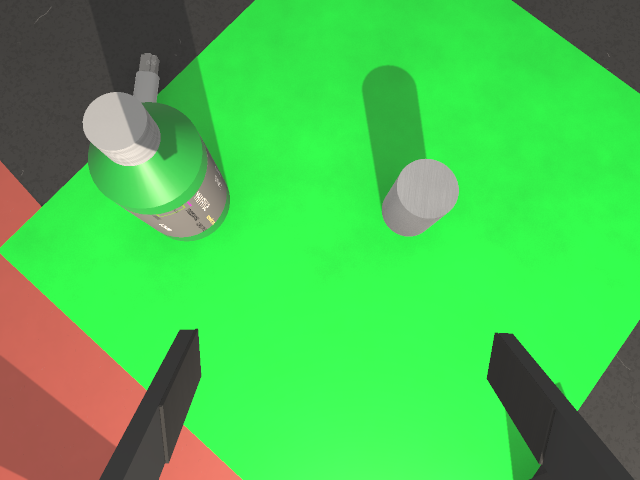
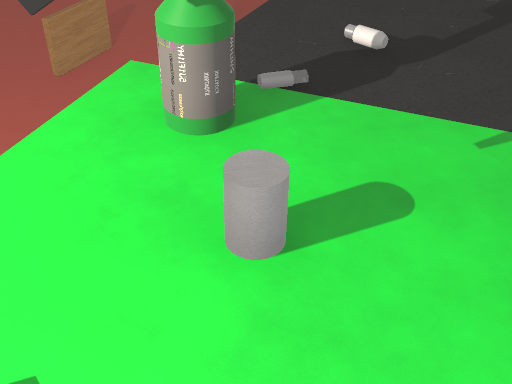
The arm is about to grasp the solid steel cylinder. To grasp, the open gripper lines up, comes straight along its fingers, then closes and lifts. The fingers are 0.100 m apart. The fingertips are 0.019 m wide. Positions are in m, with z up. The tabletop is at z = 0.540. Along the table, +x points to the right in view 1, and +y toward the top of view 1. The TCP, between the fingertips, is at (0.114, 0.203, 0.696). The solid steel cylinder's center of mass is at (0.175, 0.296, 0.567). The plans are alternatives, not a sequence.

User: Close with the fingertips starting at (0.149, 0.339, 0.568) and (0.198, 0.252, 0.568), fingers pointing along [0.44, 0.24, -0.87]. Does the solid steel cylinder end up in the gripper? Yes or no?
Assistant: Yes

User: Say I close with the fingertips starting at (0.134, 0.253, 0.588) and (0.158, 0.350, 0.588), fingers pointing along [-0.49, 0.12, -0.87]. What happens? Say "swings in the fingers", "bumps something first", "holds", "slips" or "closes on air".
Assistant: slips

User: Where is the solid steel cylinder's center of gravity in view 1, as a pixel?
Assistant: (416, 200)
